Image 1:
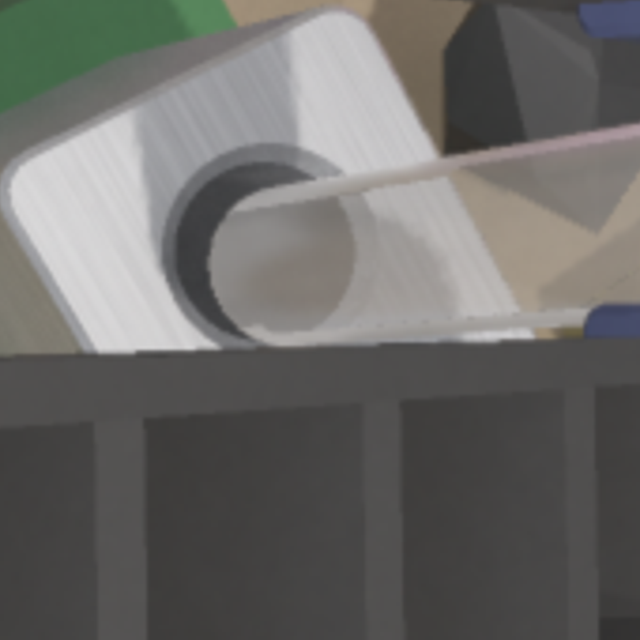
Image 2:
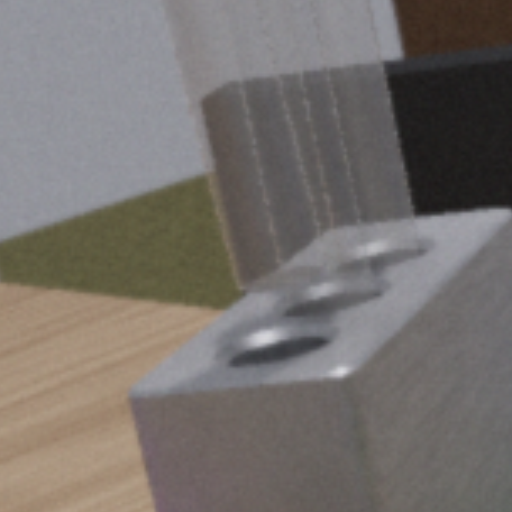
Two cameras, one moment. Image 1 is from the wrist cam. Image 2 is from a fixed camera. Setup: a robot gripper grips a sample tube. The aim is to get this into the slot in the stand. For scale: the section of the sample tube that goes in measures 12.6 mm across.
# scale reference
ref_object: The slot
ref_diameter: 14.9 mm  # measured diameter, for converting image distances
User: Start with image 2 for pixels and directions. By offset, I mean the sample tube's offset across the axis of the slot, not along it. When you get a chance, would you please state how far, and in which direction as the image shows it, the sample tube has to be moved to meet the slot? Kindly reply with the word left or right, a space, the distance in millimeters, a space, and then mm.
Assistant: left 2.8 mm
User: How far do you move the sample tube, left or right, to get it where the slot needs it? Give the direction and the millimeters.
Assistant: 2.8 mm left
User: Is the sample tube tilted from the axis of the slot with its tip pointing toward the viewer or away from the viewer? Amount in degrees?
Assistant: Toward, 0.9 deg
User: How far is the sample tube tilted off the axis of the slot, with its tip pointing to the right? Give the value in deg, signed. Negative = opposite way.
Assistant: 2.4
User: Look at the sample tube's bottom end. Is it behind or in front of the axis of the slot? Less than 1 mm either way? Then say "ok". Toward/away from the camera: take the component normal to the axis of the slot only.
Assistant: In front
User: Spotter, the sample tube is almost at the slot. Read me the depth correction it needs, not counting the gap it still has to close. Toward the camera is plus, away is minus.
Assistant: -1.2 mm
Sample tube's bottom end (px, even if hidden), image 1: [284, 266]
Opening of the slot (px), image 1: [273, 251]
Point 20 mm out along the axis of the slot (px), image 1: [373, 243]
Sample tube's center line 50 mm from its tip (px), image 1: [605, 227]
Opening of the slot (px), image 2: [277, 344]
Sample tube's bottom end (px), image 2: [283, 278]
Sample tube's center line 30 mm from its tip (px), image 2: [227, 69]
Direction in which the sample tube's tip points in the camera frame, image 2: [0.20, 0.95, 0.24]
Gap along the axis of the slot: 9.3 mm
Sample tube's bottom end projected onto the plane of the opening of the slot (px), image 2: [297, 342]
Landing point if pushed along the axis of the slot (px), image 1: [241, 270]
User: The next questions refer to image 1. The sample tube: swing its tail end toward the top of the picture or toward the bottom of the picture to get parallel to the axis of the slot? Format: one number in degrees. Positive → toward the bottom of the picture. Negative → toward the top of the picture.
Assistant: 1.2
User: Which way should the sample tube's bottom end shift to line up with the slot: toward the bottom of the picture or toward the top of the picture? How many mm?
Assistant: Up, 1.3 mm
